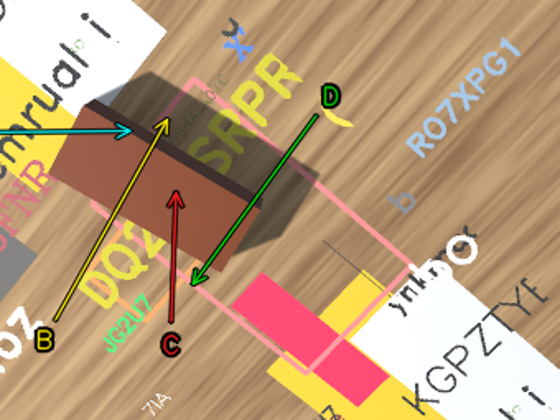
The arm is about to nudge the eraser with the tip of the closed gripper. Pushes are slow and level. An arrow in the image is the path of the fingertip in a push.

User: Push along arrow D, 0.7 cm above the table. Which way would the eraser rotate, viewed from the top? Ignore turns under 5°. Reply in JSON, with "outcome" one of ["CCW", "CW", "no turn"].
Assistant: {"outcome": "CW"}
